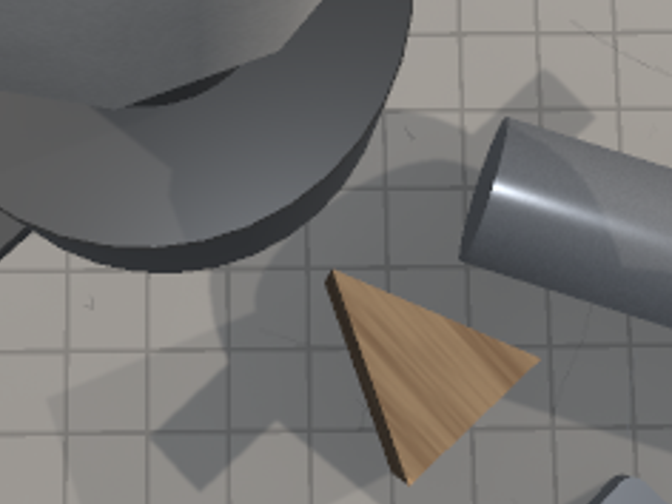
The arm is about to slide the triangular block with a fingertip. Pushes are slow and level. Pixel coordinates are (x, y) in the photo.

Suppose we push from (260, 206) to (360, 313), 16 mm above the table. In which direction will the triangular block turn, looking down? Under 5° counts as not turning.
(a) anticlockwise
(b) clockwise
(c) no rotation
c
